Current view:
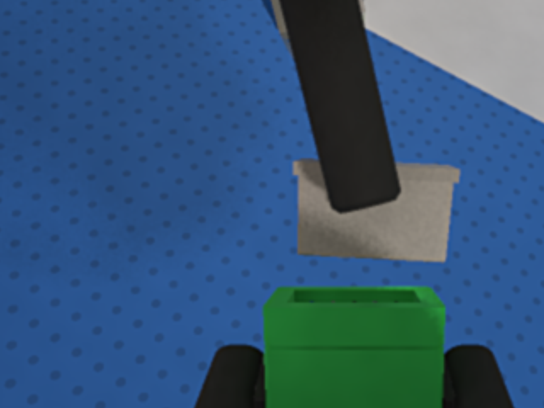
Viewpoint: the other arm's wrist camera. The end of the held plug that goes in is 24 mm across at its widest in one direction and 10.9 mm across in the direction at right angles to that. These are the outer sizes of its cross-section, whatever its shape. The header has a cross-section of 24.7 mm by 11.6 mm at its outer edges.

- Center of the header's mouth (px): (354, 296)
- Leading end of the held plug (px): (370, 251)
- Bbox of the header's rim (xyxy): [286, 290, 421, 302]
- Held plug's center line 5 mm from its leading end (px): (372, 222)
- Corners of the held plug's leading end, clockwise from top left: (305, 241), (435, 247), (445, 262), (297, 255)
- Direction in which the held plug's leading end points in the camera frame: [-0.05, 0.96, 0.29]
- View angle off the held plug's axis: 77 deg
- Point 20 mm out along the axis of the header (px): (354, 191)
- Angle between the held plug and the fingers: 17 deg
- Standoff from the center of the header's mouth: 10 mm
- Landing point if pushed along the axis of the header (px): (370, 306)
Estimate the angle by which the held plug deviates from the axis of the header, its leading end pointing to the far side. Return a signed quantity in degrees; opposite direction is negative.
6
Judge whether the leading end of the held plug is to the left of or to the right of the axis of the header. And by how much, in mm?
Right, 3 mm
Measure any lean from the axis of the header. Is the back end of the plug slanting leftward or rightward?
It slants rightward.
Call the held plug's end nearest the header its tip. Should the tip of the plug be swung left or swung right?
It should be swung right.
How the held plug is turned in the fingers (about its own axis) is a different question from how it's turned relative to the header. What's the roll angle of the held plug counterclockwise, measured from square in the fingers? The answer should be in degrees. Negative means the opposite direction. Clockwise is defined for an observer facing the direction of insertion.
0
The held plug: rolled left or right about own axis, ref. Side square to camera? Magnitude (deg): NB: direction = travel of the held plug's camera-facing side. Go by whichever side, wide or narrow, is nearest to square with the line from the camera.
Right, 1 deg
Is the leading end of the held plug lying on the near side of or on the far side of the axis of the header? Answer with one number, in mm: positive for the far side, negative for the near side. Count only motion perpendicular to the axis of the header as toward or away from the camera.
-9
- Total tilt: 7 deg
